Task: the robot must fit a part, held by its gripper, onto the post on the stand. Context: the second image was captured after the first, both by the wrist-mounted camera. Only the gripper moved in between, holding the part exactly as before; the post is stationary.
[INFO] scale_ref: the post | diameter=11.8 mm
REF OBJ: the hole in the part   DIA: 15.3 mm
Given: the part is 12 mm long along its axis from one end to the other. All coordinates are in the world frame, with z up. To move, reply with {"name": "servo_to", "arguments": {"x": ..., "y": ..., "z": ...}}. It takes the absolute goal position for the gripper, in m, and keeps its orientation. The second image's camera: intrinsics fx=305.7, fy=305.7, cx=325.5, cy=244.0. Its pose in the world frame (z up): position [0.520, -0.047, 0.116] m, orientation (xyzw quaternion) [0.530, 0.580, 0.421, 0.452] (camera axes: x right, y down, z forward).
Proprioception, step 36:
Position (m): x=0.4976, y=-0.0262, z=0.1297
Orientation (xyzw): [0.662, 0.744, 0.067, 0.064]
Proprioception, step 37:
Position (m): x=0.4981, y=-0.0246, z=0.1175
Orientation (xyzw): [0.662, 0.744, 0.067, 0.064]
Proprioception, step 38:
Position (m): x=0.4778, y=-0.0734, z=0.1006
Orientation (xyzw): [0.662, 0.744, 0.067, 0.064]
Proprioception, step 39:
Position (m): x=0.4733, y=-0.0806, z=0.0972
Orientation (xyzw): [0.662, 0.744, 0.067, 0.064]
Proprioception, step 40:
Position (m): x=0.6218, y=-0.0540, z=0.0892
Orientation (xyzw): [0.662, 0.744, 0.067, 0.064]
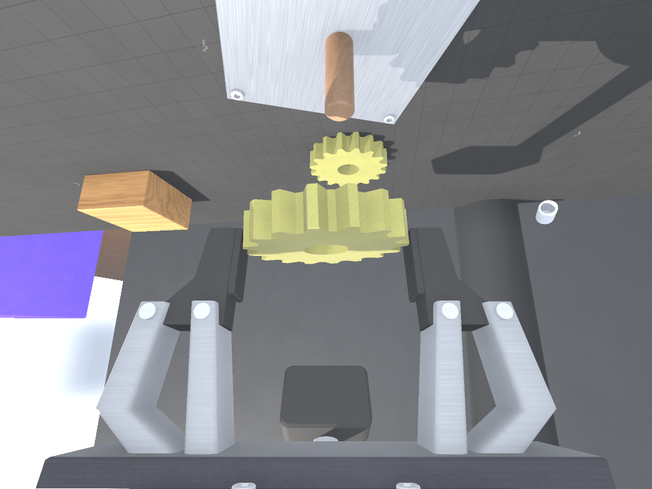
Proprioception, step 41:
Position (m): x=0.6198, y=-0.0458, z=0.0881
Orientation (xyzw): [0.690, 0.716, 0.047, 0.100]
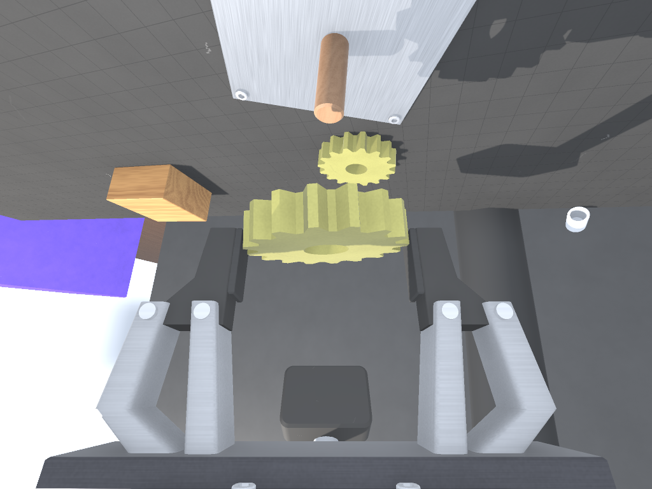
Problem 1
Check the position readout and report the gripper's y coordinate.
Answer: -0.0458 m
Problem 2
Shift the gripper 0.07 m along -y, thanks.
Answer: {"name": "servo_to", "arguments": {"x": 0.6198, "y": -0.1158, "z": 0.0881}}
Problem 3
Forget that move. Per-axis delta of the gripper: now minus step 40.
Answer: x=-0.0020, y=0.0082, z=-0.0011
